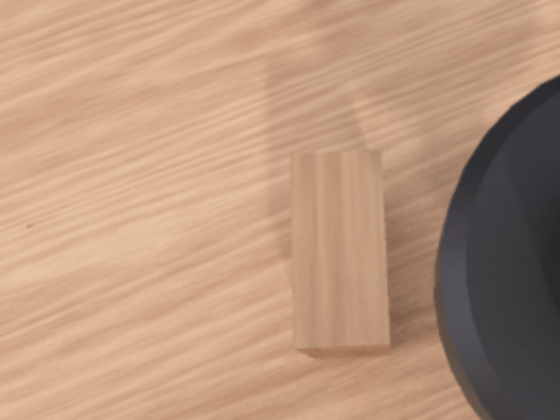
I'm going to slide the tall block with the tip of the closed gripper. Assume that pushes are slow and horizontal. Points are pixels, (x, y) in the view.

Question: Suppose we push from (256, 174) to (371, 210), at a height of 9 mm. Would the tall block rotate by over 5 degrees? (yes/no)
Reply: yes

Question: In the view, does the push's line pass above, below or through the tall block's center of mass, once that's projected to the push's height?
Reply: Above it

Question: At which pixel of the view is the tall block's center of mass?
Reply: (345, 264)
